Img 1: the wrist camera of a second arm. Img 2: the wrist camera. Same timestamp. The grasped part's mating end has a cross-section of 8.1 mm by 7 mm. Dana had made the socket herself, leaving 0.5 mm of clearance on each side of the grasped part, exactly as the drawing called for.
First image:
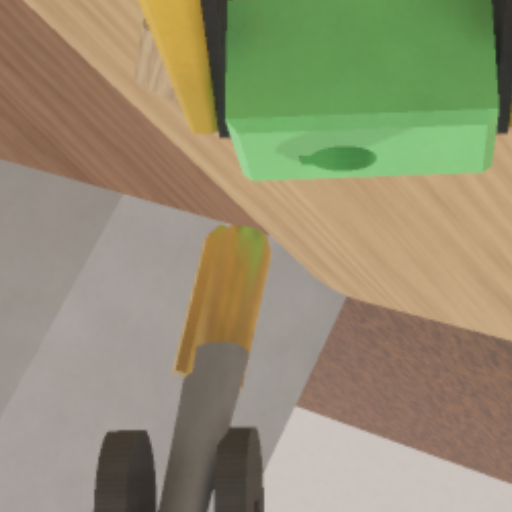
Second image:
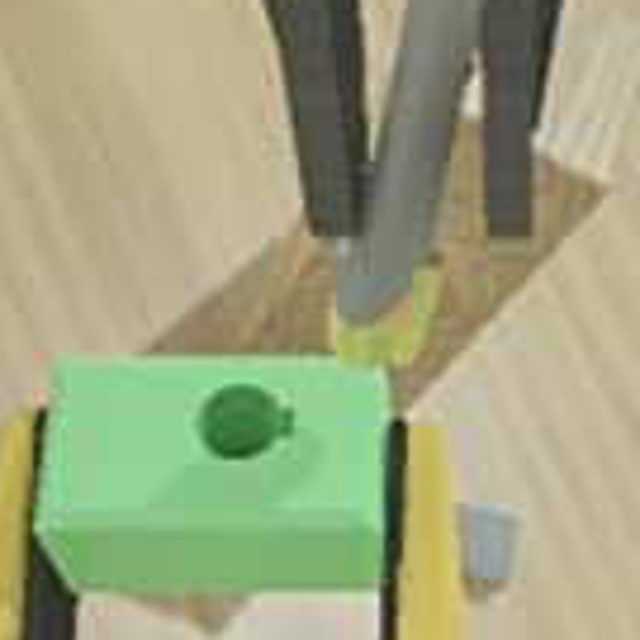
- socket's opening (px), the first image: (343, 158)
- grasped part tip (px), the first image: (246, 234)
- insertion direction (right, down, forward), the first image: [-0.02, -0.92, 0.39]
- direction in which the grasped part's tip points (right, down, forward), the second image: [-0.19, 0.38, 0.91]
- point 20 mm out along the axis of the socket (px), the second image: (202, 306)
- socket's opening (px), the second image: (238, 421)
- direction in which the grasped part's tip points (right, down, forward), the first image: [0.18, -0.89, 0.42]

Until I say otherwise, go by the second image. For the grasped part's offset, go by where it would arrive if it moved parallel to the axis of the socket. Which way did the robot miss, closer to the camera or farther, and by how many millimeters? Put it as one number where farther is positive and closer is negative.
+0.8 mm

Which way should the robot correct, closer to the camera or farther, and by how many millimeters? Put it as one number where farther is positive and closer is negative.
-0.8 mm

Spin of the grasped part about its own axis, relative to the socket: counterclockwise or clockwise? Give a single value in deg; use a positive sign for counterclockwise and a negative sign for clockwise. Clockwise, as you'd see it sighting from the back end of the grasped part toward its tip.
-23

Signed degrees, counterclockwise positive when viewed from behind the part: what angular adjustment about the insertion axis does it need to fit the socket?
+23
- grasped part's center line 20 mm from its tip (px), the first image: (208, 397)
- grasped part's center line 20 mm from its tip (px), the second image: (393, 226)
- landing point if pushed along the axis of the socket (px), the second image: (371, 383)
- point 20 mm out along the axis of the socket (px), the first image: (346, 324)
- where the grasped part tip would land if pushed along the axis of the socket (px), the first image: (246, 174)

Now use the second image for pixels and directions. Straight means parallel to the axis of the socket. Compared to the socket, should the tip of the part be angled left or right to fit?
Right.

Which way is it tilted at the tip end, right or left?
left

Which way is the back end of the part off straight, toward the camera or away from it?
Toward the camera, by 6°.

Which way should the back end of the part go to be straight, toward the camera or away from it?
Away from the camera, by 6°.
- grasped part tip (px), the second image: (364, 342)

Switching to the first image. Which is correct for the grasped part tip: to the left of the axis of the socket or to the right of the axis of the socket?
left

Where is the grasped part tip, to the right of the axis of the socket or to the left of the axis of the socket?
left
